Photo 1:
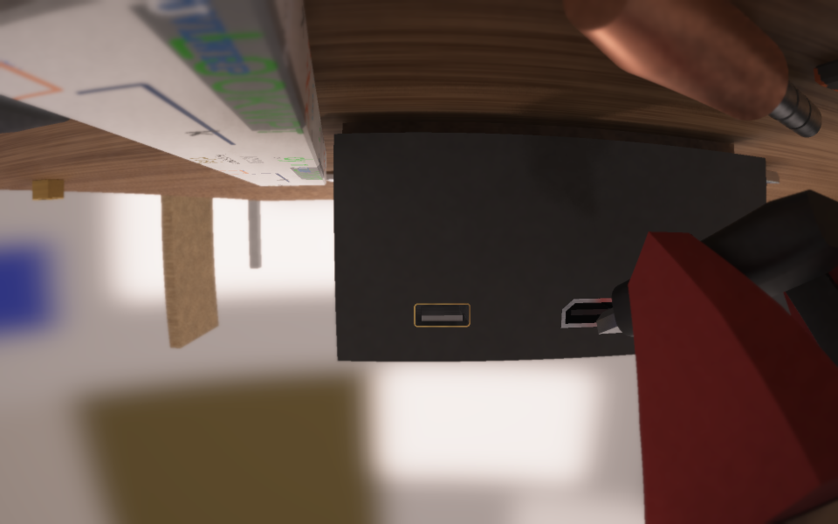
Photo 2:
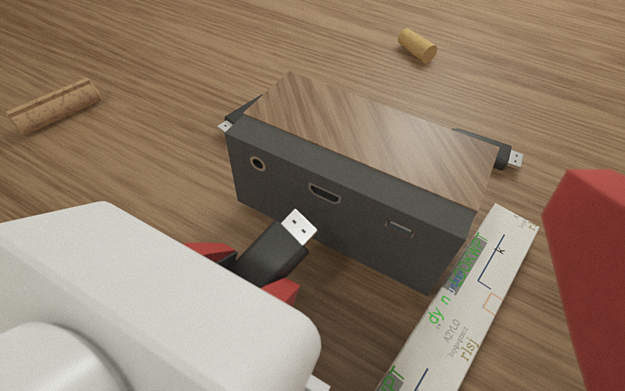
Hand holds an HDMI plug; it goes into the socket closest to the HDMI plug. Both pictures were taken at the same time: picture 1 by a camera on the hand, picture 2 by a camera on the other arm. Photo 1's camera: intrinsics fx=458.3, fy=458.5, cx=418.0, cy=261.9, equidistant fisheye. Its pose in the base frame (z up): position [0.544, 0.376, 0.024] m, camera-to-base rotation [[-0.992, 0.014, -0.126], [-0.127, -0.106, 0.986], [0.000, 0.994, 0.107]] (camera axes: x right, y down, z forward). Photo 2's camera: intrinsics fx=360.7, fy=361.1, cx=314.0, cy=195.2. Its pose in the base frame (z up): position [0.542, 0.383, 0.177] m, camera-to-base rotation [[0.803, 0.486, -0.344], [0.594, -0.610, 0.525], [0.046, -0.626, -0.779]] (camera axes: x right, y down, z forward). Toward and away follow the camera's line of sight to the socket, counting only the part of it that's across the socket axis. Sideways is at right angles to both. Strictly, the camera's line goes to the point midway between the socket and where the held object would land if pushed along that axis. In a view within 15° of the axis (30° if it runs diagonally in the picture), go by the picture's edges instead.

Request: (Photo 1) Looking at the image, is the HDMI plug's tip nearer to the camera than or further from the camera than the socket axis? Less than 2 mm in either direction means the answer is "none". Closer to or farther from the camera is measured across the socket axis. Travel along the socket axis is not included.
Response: none

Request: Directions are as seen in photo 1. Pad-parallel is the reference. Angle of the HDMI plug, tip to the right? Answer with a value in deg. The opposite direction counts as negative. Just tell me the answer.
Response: -17

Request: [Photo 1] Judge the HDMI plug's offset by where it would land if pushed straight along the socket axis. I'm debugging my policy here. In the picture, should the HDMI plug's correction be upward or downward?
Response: Downward

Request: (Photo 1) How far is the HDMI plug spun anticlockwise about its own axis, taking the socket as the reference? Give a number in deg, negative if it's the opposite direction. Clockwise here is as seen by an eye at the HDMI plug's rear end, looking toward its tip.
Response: 0

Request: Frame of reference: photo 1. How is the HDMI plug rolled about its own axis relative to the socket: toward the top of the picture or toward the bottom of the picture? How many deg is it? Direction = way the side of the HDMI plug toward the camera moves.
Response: 0°

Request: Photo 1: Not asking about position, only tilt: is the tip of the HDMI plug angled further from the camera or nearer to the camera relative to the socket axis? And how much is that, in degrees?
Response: 3° nearer

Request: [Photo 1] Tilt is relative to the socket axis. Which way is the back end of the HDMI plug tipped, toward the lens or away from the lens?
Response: Away from the lens

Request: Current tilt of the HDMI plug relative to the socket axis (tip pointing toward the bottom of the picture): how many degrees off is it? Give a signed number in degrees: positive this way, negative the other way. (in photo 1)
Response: 33
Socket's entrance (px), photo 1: (593, 312)
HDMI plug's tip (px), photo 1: (620, 322)
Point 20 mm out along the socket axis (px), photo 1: (628, 333)
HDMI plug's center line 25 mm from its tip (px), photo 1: (710, 283)
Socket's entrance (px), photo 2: (324, 194)
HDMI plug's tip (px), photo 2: (307, 220)
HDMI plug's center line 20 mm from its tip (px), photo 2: (275, 253)
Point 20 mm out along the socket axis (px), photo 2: (302, 225)
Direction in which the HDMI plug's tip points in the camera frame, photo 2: [0.69, -0.72, 0.04]
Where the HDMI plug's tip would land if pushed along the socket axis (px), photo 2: (324, 196)
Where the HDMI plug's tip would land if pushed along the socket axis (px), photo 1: (593, 307)

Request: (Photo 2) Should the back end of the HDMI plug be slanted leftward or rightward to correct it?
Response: It should be slanted rightward.

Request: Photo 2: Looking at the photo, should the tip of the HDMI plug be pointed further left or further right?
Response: It should be pointed further left.

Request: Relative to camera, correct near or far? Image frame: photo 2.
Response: Near

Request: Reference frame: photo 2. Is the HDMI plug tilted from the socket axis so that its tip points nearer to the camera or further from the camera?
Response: Nearer
